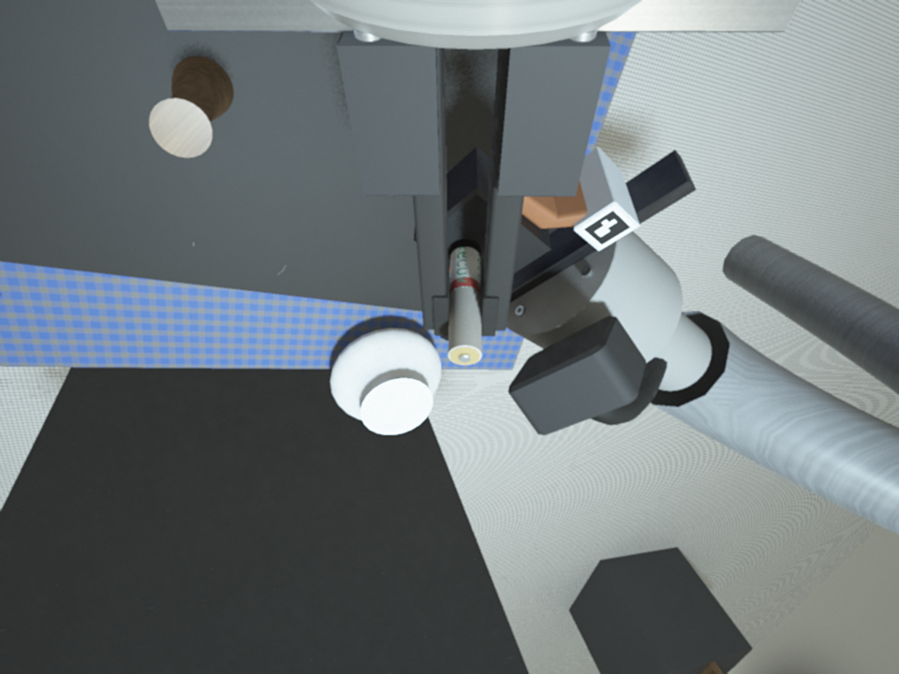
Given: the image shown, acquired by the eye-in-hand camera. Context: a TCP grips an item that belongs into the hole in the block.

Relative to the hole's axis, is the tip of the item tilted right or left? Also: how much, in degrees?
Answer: 0 degrees

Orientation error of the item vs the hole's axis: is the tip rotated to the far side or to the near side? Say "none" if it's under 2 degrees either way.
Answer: none
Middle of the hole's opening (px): [464, 251]
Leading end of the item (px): [465, 256]
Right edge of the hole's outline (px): [480, 251]
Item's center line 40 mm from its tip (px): [464, 346]
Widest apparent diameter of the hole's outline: 31 px
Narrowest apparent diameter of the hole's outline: 23 px
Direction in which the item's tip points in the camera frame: [0.02, -0.80, 0.60]
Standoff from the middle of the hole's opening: 3 mm
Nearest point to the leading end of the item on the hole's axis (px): [464, 256]
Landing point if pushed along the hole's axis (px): [465, 251]
